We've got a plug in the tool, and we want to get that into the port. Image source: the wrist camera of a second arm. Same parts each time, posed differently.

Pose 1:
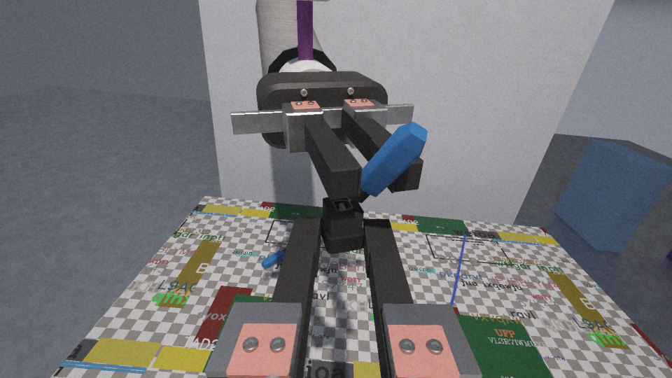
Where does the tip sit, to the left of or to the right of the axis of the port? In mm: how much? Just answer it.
Right, 7.0 mm

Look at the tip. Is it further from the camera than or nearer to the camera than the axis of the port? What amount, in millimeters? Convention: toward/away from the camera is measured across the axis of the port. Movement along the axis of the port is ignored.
Nearer, 2.7 mm

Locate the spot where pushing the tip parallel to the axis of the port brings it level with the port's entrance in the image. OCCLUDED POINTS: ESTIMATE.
(355, 208)

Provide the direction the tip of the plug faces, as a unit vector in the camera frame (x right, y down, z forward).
[-0.41, 0.50, 0.76]

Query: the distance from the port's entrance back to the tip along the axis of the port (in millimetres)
7.8 mm

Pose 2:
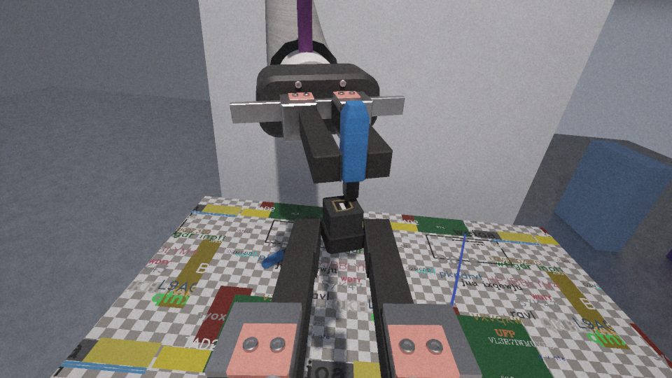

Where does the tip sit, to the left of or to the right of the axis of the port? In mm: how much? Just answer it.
Right, 4.0 mm

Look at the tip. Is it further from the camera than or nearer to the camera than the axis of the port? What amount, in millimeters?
Further, 6.3 mm

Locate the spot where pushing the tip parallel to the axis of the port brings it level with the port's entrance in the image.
(350, 199)

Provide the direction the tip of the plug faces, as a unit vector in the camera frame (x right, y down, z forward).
[-0.02, 0.85, 0.53]

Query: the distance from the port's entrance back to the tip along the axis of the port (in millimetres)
2.2 mm

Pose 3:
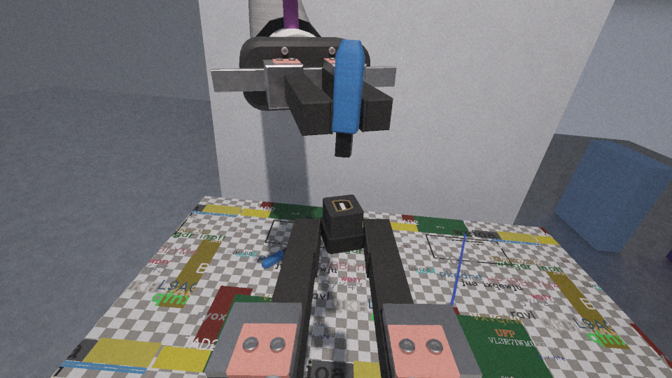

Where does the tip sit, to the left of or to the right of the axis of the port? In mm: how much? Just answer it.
Left, 0.7 mm

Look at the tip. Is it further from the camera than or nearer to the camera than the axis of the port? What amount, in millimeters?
Further, 2.0 mm

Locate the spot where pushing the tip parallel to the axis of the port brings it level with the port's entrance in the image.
(341, 203)

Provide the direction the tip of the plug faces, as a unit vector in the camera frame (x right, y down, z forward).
[-0.06, 0.93, 0.36]

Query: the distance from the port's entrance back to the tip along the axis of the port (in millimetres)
27.9 mm

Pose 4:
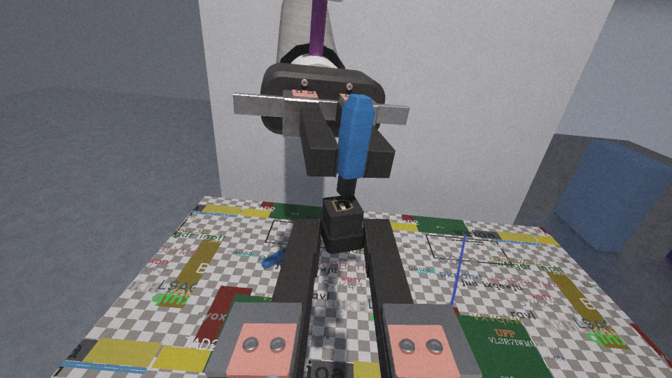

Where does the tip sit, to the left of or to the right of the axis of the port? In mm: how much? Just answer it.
Right, 1.3 mm

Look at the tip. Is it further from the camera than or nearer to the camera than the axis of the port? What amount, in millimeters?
Further, 1.9 mm

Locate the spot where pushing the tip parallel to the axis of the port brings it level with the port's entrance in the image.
(345, 203)

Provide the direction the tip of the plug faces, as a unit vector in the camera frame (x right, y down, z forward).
[-0.11, 0.87, 0.49]

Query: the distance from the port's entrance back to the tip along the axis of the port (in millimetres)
5.8 mm
